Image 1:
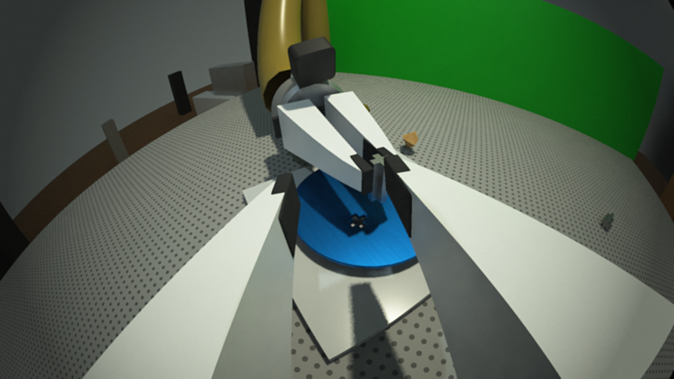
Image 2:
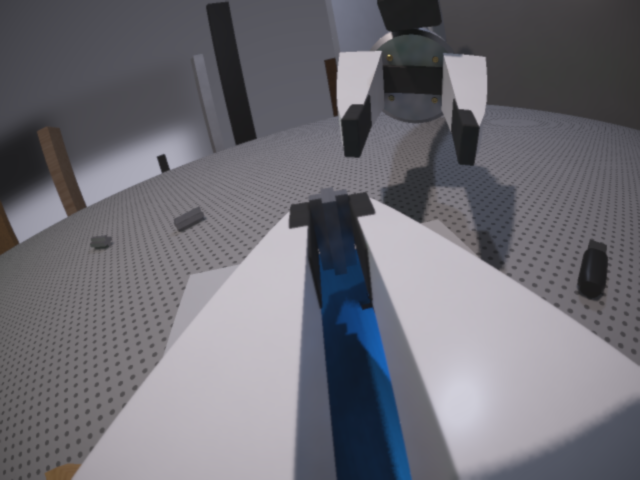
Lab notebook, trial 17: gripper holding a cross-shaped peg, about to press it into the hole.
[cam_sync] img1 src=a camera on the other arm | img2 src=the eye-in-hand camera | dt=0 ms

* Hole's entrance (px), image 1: (358, 220)
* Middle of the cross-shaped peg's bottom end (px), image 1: (378, 196)
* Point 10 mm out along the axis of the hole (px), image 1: (358, 210)
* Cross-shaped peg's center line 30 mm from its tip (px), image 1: (381, 160)
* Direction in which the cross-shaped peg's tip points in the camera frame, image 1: [0.05, 0.77, 0.64]
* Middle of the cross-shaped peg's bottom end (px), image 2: (339, 264)
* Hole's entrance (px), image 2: (377, 301)
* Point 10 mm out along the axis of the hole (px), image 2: (375, 283)
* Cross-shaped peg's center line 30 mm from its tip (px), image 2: (327, 195)
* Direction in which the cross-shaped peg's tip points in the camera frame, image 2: [0.16, 0.87, 0.47]
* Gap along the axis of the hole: 20 mm
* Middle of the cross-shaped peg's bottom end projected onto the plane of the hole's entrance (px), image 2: (345, 301)
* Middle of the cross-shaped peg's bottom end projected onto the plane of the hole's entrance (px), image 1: (375, 216)
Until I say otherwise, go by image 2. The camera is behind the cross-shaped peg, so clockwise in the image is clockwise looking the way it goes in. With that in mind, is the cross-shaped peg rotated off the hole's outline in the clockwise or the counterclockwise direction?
It's rotated off in the clockwise direction.
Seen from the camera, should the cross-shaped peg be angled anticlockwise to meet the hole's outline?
Yes
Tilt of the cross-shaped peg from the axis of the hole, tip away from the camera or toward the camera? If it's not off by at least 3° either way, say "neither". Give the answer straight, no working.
neither
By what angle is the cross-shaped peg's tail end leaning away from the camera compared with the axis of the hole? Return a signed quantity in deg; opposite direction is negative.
0
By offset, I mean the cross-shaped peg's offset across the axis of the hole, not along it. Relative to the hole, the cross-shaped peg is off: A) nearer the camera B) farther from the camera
B
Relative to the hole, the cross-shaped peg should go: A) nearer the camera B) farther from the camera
A
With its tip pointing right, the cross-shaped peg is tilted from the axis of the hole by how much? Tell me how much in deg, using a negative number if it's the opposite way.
0
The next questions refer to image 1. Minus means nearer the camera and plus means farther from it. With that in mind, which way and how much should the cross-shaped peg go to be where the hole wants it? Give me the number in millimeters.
-5 mm
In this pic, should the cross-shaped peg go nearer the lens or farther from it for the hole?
Nearer
